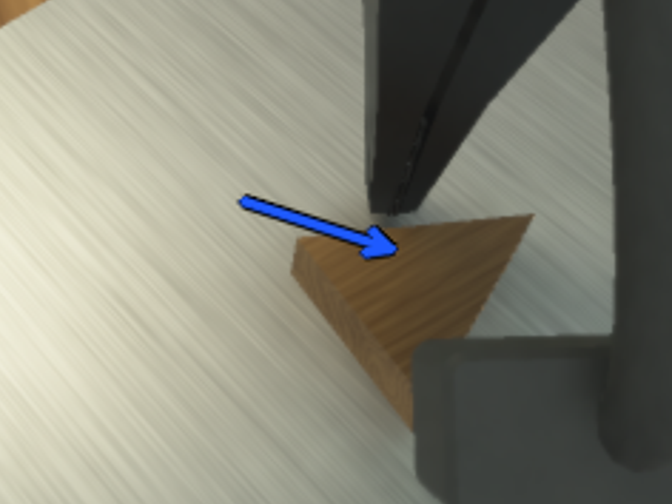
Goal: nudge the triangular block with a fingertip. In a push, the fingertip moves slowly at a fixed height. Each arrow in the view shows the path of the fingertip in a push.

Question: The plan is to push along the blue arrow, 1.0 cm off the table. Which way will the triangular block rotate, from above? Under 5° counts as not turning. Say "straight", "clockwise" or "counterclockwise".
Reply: straight
